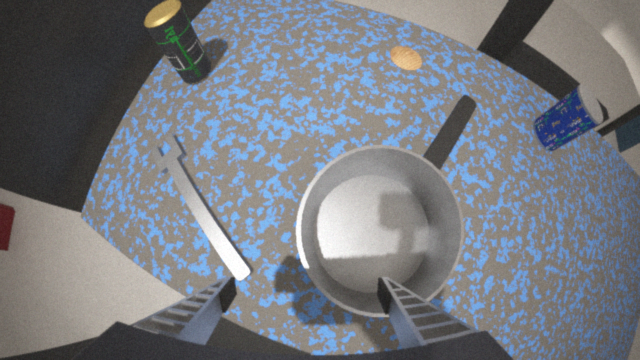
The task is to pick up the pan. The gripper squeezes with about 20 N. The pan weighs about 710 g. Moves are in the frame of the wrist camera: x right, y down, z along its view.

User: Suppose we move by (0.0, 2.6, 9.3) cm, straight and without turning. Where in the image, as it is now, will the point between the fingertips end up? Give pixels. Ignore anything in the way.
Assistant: (311, 274)

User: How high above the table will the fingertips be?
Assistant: 2.1 cm

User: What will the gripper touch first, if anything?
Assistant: Nothing
